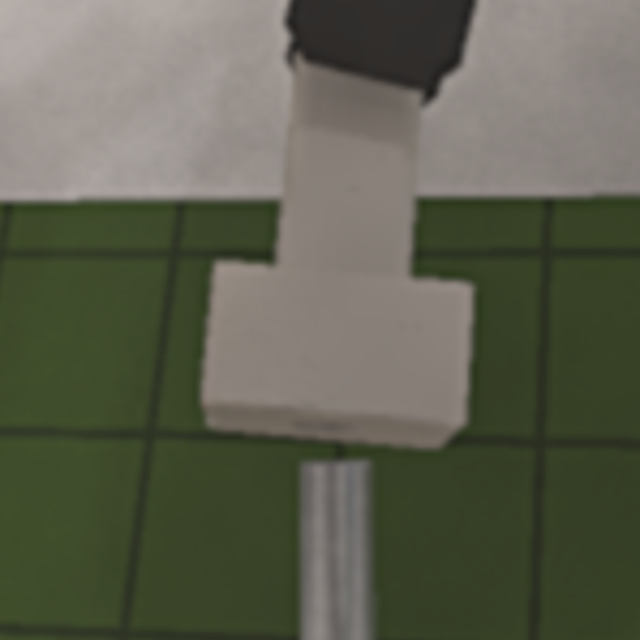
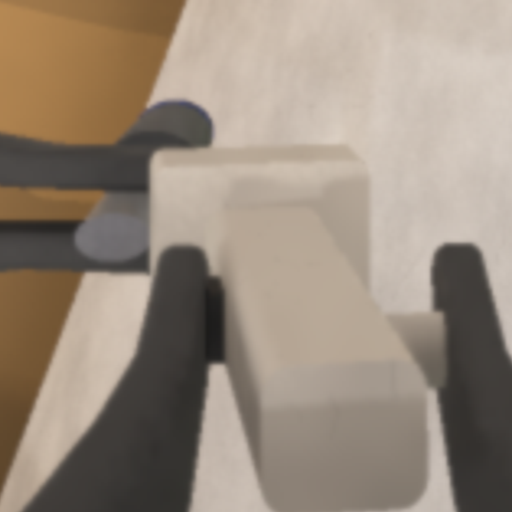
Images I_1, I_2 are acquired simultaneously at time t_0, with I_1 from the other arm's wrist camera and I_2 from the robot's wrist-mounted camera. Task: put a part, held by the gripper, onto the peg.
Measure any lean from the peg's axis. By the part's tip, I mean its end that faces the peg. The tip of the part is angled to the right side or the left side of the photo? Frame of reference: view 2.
It is angled to the left side.
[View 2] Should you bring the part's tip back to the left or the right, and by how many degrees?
The right, 5.9°
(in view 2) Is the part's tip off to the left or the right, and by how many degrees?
The left, 5.9°
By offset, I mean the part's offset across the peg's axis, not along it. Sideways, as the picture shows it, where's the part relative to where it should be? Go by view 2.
Too far right
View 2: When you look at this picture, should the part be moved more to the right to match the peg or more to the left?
left
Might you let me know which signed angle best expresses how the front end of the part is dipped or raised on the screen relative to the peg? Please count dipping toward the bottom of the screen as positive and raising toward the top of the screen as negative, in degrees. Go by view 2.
-5.3°
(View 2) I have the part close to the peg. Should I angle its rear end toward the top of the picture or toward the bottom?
Top
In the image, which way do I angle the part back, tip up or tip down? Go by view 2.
Tip down
